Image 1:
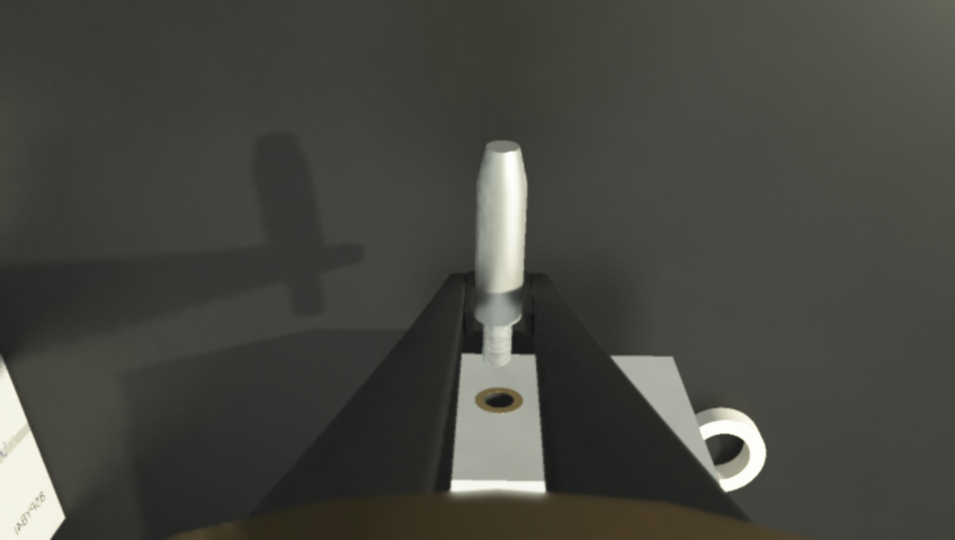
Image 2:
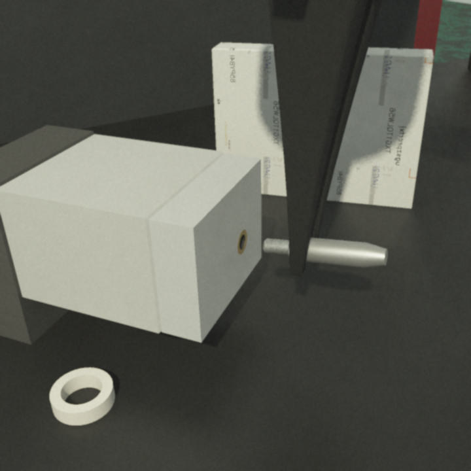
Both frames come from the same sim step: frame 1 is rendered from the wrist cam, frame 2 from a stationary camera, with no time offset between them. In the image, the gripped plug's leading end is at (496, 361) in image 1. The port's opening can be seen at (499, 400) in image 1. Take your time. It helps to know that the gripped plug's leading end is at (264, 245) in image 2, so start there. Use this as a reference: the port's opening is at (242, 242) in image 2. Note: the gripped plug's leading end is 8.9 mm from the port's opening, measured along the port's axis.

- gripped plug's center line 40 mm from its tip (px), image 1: (502, 173)
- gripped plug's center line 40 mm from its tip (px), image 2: (371, 255)

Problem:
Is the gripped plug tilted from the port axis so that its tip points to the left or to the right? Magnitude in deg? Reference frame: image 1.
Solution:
left, 1 degree
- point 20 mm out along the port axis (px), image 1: (500, 310)
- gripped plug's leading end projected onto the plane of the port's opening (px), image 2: (242, 241)

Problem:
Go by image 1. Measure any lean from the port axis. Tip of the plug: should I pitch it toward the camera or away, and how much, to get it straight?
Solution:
Toward, 6°

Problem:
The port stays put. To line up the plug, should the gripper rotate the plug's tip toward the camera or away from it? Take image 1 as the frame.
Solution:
Rotate the tip 6° toward the camera.

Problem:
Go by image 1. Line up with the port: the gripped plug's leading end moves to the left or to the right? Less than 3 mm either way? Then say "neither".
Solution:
neither

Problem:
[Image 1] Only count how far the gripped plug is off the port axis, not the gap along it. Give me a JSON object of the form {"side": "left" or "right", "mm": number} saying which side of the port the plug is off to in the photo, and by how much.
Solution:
{"side": "left", "mm": 1}
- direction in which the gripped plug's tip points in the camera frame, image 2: [-0.91, -0.08, 0.41]
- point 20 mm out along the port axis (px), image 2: (292, 251)
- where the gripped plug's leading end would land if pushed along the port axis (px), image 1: (496, 400)
